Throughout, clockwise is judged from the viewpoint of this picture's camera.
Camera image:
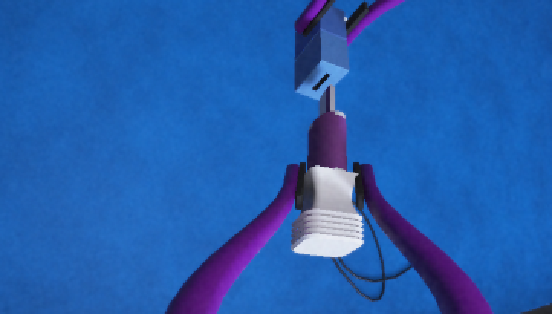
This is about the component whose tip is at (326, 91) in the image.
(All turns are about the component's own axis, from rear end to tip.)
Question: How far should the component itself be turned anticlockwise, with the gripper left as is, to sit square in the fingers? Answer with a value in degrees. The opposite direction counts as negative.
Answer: 23
